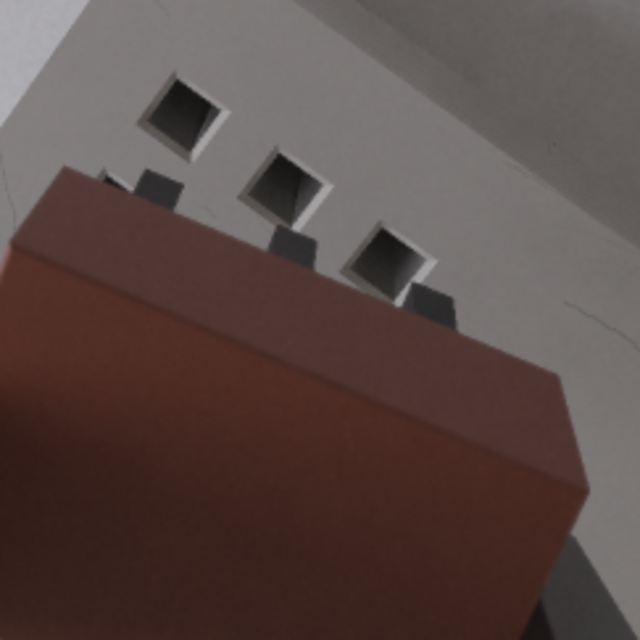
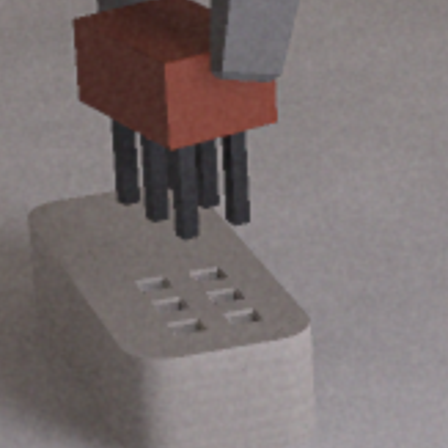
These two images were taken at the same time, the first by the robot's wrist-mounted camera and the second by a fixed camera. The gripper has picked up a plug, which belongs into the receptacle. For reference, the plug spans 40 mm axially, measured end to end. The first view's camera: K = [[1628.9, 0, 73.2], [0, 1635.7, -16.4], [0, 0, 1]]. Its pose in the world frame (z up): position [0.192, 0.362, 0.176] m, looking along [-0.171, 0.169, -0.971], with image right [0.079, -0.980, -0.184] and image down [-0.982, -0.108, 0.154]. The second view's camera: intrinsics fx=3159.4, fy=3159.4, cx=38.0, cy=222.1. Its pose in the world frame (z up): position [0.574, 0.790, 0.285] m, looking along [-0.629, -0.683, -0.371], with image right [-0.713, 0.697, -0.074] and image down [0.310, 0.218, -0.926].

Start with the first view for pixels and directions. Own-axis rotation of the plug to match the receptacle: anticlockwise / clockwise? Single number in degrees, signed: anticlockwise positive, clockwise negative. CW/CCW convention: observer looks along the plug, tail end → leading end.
-14
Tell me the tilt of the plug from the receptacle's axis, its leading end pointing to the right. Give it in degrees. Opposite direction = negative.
0
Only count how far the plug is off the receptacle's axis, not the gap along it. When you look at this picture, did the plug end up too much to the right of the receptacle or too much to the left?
right
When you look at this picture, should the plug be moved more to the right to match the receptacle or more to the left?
left
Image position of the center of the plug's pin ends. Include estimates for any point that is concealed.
(263, 313)
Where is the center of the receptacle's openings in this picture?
(248, 239)
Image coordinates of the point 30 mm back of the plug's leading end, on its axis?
(231, 471)
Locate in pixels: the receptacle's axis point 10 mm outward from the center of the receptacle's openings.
(239, 273)
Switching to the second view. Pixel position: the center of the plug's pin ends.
(182, 211)
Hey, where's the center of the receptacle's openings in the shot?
(197, 300)
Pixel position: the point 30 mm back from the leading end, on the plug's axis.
(174, 73)
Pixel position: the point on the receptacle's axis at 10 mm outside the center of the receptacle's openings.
(195, 255)
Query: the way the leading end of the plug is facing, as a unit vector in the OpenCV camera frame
[0.07, 0.93, 0.37]
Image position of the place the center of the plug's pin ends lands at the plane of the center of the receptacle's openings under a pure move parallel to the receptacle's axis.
(188, 297)
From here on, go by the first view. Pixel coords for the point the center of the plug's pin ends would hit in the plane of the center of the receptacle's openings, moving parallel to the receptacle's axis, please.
(277, 243)
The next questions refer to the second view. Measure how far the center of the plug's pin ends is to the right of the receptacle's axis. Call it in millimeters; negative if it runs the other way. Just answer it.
-2
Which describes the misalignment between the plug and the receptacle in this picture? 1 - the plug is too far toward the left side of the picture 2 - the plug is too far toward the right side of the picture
1
